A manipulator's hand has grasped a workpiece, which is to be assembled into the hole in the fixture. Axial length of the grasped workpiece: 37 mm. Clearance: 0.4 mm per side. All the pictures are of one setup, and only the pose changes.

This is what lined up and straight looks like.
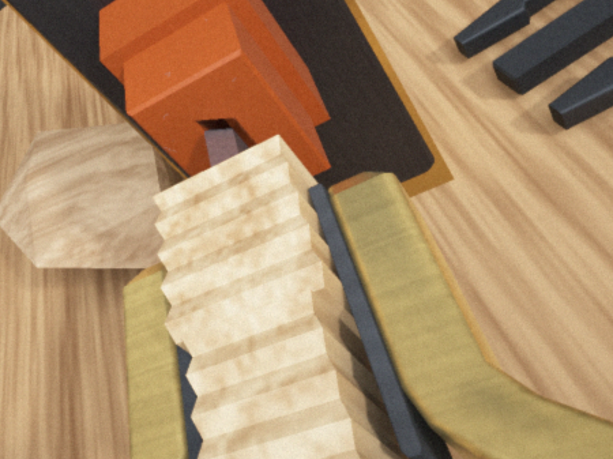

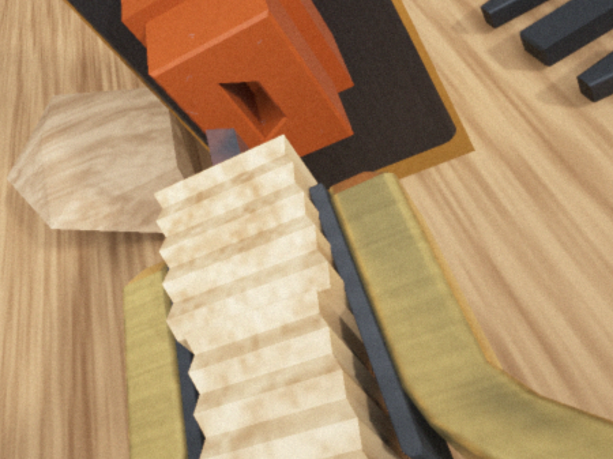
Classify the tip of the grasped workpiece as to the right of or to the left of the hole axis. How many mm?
3 mm left

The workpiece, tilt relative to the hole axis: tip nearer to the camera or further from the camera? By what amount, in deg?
2° further

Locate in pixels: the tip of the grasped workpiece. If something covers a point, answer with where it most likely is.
(236, 148)

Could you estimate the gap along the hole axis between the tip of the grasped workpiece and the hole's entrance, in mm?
3

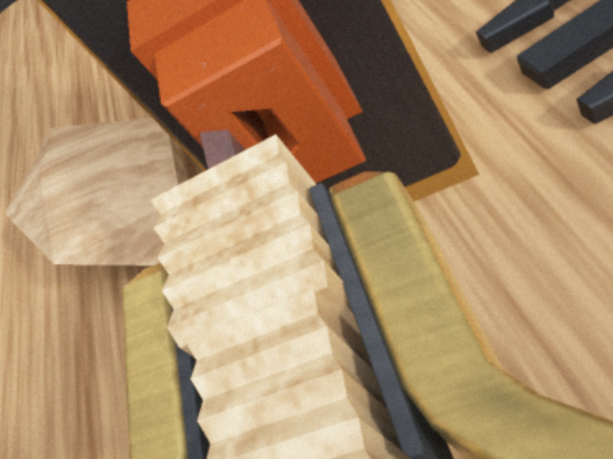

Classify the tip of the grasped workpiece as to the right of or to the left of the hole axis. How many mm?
5 mm left

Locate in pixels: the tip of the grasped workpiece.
(231, 149)

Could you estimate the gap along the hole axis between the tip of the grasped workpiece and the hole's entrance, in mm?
0

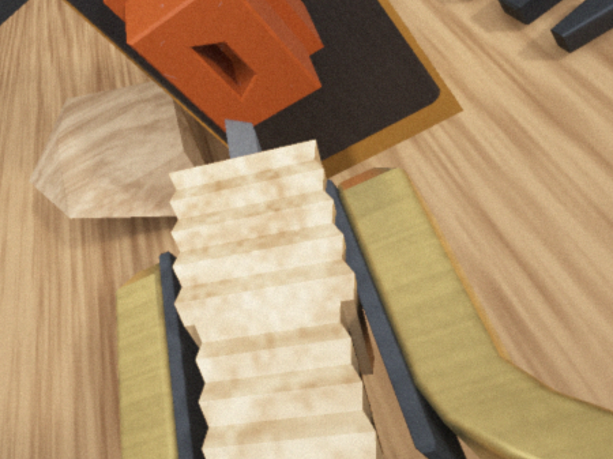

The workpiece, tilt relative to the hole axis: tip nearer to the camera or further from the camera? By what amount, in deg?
1° nearer

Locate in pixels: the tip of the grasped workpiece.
(246, 143)

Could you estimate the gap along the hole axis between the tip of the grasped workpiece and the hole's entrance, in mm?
12
